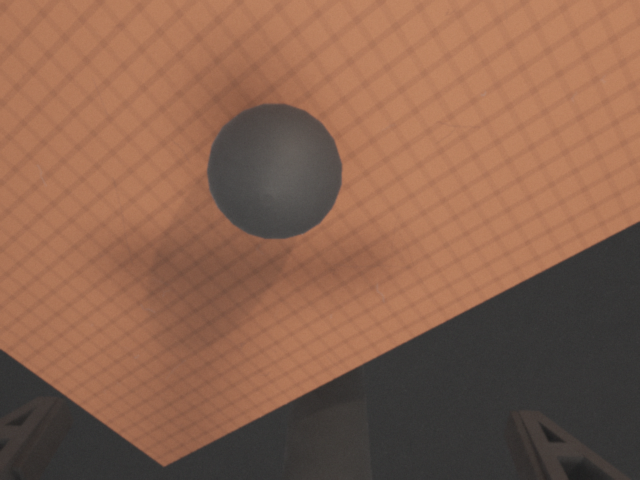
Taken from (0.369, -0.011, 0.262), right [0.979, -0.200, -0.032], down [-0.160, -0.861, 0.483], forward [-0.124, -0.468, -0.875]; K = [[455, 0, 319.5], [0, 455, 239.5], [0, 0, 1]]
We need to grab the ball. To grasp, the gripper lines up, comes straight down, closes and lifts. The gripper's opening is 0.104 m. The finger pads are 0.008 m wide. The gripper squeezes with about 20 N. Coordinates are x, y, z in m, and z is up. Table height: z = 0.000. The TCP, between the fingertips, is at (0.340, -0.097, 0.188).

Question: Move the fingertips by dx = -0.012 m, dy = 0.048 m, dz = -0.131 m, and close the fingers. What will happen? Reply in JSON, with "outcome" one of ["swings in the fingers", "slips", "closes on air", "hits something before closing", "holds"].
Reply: {"outcome": "closes on air"}

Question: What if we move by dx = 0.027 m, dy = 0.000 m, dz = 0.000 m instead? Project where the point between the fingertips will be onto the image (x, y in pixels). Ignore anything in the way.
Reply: (399, 402)

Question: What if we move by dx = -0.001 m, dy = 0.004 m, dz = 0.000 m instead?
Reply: (278, 406)

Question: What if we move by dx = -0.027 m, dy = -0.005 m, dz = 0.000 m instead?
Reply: (184, 440)

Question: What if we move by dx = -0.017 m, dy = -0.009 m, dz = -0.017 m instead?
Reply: (239, 393)
